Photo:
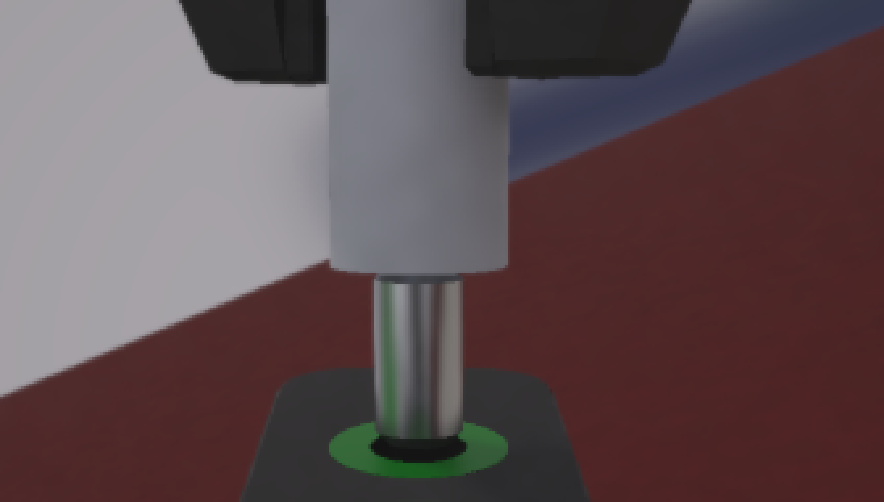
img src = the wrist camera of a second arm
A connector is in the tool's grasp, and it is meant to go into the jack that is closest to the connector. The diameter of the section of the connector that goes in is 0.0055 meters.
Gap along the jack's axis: 0.3 mm
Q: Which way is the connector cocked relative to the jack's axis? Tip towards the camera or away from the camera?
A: Towards
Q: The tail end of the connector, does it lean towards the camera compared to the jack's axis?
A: No
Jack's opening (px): (418,446)
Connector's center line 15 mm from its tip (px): (418,198)
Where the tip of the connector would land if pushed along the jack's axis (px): (419,446)
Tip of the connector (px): (419,441)
